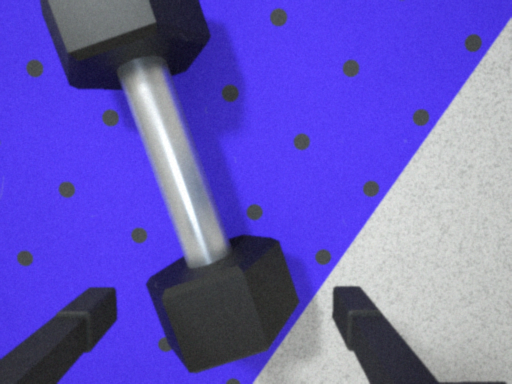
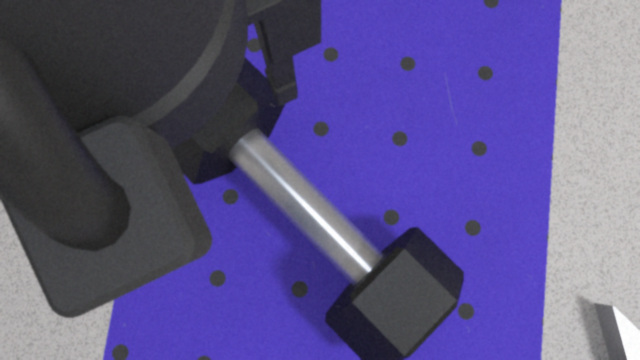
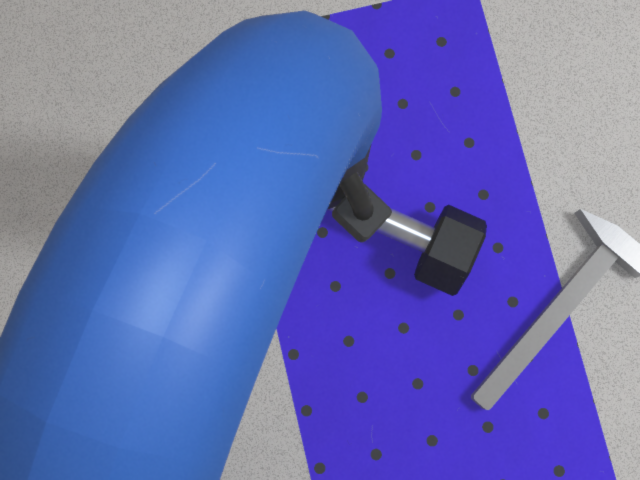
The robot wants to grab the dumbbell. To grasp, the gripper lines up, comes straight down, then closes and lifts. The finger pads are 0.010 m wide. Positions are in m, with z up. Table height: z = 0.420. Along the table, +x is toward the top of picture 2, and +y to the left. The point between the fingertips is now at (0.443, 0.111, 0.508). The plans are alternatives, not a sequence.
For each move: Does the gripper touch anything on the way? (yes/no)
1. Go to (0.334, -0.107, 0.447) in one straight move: yes
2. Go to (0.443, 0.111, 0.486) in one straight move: no
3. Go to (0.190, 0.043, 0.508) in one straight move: no
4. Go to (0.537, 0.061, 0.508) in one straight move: no
